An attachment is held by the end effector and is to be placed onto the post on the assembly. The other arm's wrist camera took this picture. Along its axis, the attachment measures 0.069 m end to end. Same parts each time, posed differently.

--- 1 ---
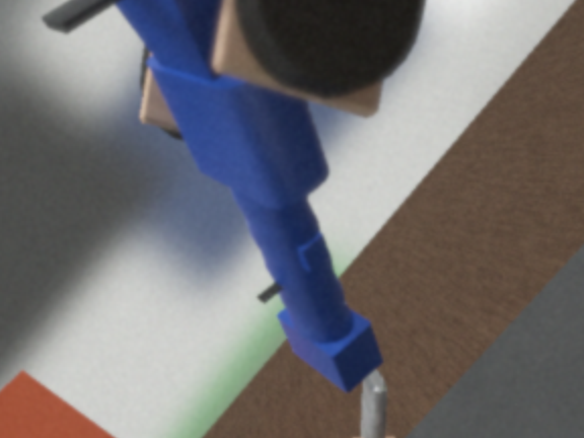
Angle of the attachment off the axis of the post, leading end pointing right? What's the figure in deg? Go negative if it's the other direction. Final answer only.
+14.8
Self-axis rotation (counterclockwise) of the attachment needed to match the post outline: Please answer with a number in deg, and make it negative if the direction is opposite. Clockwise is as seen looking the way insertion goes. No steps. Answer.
-31.4
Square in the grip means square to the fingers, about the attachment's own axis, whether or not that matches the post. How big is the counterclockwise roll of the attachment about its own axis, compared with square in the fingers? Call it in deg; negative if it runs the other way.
-1.8
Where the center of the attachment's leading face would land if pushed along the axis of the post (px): (336, 376)
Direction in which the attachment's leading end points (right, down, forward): [0.35, 0.68, 0.65]

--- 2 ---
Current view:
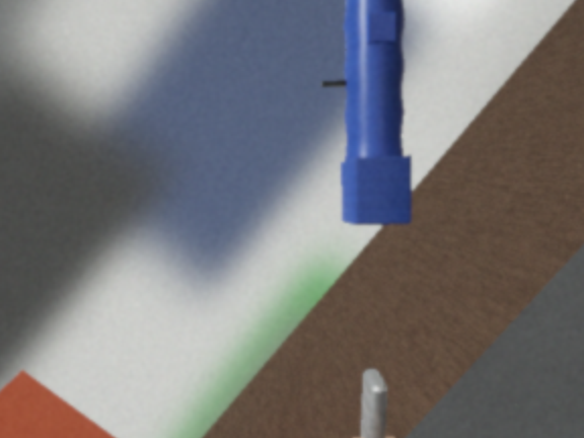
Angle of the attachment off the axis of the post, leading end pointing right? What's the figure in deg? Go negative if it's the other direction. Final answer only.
+2.3
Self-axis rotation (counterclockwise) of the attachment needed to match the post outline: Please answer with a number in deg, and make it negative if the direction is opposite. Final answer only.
0.0
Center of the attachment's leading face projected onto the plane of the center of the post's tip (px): (367, 381)
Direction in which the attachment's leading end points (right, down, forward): [0.03, 0.99, 0.16]

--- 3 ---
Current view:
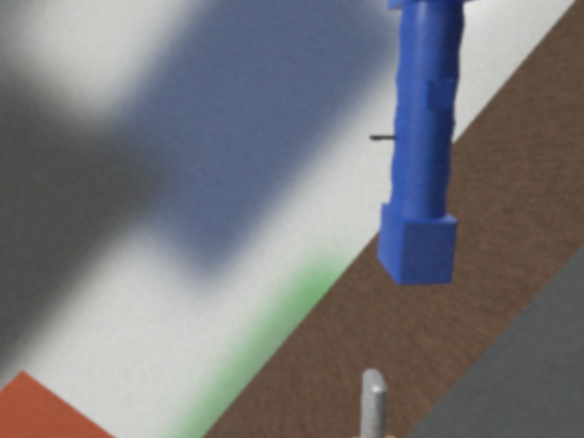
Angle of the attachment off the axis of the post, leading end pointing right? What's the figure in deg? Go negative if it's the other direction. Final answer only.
-1.0
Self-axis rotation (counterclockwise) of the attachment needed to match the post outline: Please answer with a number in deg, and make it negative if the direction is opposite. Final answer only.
-1.7
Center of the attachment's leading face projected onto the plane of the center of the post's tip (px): (406, 377)
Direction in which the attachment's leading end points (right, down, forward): [0.02, 0.94, 0.34]

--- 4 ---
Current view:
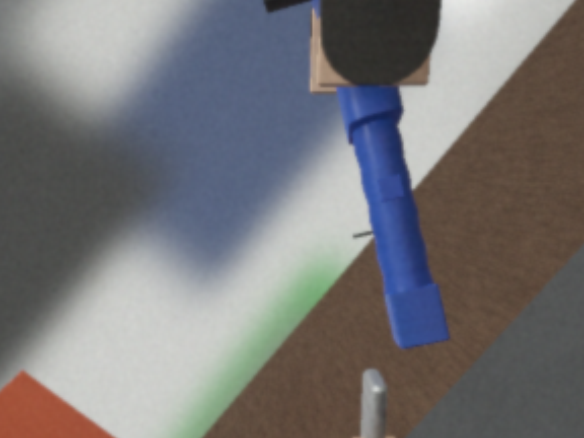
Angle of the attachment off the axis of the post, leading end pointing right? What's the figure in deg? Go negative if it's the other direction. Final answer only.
+14.9
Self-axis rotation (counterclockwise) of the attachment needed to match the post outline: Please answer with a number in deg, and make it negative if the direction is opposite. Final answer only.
+6.1
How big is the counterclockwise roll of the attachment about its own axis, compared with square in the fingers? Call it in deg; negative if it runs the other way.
-2.1
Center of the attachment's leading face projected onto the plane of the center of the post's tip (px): (419, 359)
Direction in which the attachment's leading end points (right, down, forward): [0.22, 0.98, 0.01]

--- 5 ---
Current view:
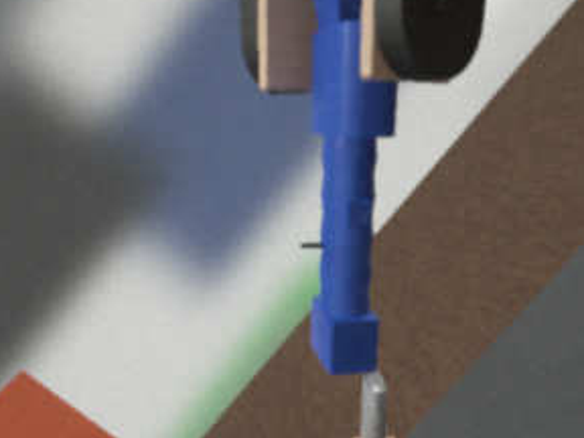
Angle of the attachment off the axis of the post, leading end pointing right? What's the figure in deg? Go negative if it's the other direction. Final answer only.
-0.5
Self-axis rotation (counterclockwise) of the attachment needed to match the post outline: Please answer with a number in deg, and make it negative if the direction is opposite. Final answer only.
-8.1
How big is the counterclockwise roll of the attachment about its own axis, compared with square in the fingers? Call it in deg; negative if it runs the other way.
-29.2
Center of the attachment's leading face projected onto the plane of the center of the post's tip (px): (341, 361)
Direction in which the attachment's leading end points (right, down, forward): [0.01, 0.95, 0.30]

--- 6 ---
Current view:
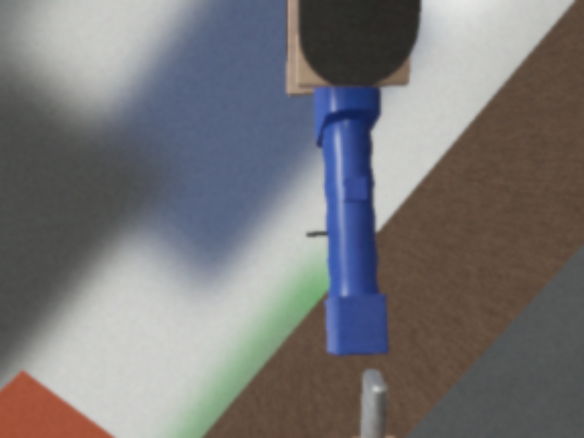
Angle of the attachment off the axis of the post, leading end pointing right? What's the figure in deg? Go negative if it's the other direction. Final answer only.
+4.7
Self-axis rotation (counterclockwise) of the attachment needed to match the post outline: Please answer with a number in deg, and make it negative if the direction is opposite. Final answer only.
-0.4
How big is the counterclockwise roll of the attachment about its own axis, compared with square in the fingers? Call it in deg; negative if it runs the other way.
+0.7
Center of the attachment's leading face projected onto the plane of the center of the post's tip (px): (355, 370)
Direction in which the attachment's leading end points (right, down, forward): [0.04, 1.00, -0.05]

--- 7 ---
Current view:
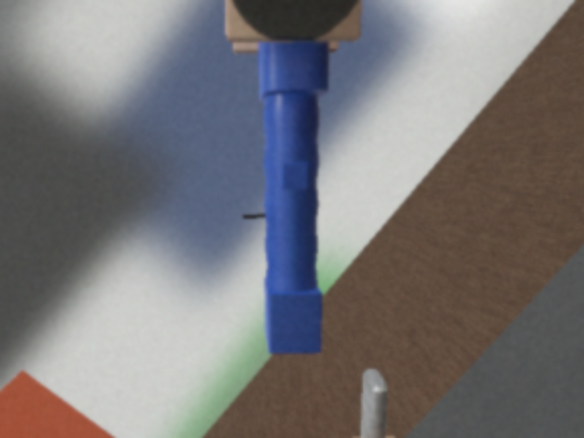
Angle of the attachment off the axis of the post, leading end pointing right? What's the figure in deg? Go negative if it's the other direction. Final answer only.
+0.4
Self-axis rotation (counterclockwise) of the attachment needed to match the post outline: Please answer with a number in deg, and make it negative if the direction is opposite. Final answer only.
-2.0
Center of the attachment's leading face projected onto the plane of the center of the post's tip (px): (291, 377)
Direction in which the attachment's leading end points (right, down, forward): [0.02, 0.97, 0.22]

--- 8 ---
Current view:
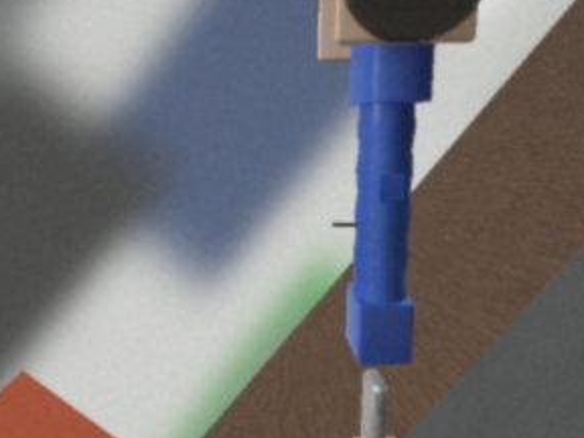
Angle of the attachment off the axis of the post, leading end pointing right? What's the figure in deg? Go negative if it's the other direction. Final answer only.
0.0
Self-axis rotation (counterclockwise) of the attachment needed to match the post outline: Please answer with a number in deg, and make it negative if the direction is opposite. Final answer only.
0.0
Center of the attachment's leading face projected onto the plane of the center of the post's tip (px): (375, 377)
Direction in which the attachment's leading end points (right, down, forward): [0.01, 0.96, 0.27]
